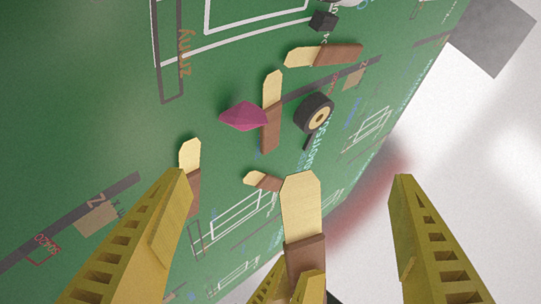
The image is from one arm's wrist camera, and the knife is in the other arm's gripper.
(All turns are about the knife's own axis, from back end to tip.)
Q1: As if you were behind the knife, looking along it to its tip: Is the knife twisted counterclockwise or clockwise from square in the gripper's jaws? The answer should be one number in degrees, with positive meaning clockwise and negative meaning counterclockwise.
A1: -18

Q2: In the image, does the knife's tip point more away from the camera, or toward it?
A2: toward

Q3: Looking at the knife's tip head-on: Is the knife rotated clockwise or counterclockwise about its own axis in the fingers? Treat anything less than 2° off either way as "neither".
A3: clockwise

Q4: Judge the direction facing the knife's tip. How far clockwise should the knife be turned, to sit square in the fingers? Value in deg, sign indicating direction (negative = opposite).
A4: -18
